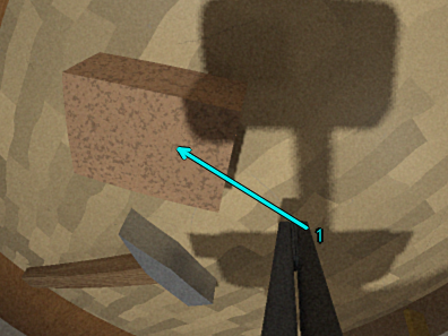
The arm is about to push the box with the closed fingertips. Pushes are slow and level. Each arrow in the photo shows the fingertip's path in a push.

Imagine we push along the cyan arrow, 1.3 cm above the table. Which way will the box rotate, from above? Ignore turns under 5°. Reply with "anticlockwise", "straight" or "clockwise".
straight
